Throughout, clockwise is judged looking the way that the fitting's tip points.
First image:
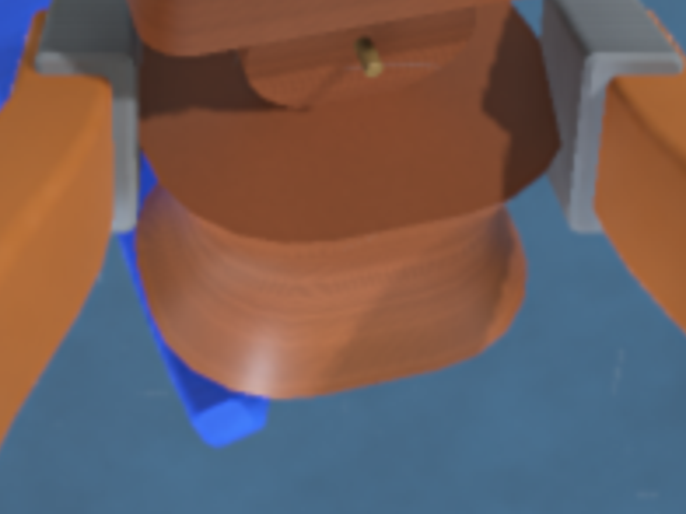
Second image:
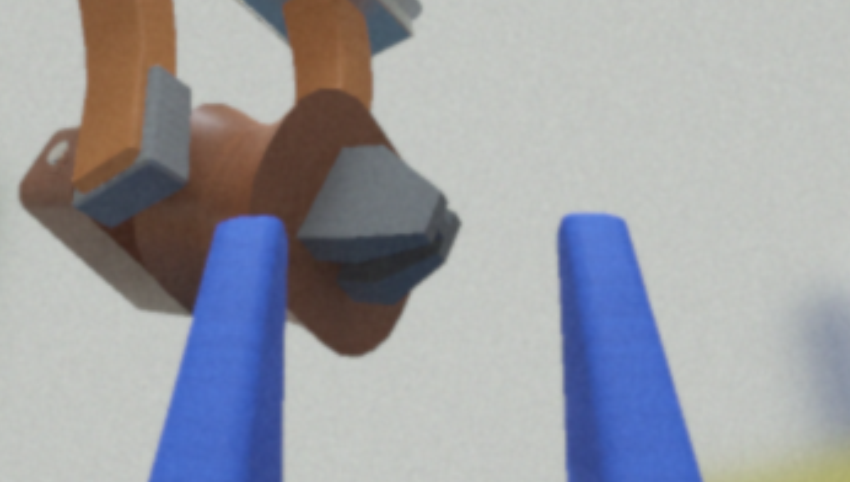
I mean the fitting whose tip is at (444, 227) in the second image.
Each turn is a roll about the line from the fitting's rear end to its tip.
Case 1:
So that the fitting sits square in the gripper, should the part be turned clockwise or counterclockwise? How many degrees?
Clockwise, 14°
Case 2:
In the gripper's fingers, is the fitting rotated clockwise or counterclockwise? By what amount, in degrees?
Counterclockwise, 14°
